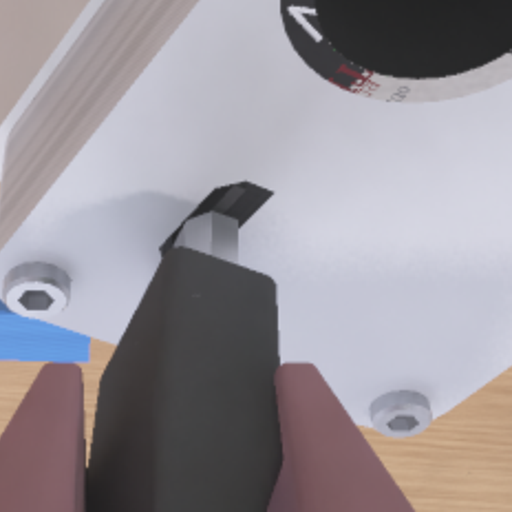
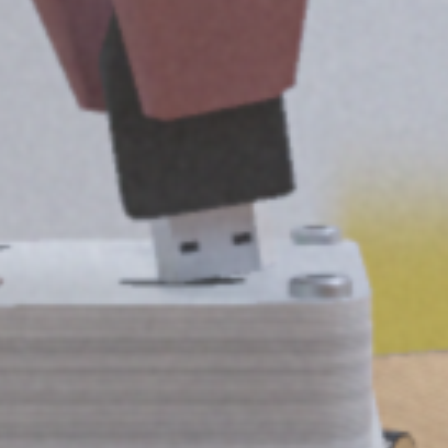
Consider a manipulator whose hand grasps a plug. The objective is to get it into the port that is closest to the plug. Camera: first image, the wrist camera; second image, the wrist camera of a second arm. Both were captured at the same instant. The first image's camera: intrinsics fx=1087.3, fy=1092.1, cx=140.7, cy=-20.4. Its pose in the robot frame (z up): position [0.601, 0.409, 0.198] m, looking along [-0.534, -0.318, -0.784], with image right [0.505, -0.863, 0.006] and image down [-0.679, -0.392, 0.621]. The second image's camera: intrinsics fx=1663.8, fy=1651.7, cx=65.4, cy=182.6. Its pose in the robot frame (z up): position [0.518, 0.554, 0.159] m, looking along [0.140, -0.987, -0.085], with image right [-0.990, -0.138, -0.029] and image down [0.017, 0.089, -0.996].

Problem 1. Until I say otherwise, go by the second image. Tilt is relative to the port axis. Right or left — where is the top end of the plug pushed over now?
It is pushed over to the left.

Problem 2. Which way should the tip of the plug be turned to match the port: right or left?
Left

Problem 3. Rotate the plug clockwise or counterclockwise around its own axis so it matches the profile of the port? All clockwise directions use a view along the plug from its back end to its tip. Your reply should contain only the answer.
clockwise

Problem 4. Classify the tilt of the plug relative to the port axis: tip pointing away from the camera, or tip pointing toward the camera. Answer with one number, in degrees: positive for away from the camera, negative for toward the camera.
9

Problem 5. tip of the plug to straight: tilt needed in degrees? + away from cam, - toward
-9°

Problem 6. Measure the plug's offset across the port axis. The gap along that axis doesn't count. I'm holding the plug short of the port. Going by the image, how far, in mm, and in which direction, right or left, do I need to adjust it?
4.3 mm, left

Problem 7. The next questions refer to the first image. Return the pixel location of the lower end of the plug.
(189, 261)

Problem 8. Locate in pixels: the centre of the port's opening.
(209, 227)

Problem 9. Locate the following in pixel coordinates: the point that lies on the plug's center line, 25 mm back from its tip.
(176, 487)

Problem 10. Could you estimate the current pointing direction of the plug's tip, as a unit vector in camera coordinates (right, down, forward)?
[0.08, -0.47, 0.88]

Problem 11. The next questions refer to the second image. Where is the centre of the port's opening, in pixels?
(181, 282)

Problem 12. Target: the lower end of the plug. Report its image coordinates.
(218, 272)

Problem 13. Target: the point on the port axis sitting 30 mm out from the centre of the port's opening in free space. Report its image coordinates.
(175, 27)

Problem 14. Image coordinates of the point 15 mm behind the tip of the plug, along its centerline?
(200, 149)

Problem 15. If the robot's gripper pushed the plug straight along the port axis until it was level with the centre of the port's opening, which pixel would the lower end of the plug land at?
(218, 281)

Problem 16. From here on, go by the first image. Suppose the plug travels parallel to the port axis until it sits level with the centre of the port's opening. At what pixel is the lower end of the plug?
(188, 253)

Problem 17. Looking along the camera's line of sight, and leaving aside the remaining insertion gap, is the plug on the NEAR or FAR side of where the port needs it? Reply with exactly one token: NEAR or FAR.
FAR
